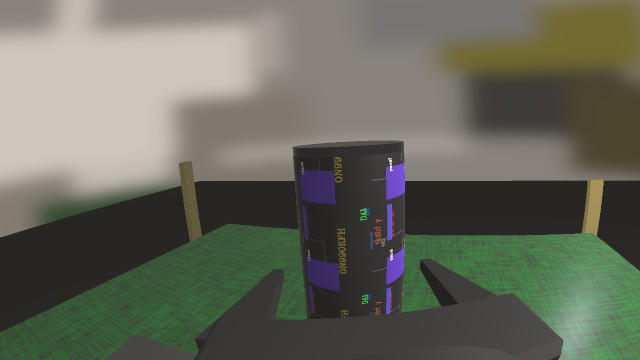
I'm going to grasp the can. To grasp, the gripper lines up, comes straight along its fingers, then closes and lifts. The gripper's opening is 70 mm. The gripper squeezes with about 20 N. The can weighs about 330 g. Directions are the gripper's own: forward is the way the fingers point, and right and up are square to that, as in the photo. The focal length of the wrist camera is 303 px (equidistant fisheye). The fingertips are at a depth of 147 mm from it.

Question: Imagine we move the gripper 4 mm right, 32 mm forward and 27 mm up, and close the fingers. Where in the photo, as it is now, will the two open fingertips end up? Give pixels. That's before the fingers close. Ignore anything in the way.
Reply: (293, 206) and (411, 199)

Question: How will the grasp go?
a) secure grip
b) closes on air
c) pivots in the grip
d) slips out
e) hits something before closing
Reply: a

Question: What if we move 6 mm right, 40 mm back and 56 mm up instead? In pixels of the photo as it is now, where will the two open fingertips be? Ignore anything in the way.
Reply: (269, 175) and (470, 163)

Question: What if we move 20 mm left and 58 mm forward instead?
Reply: (265, 236) and (367, 231)
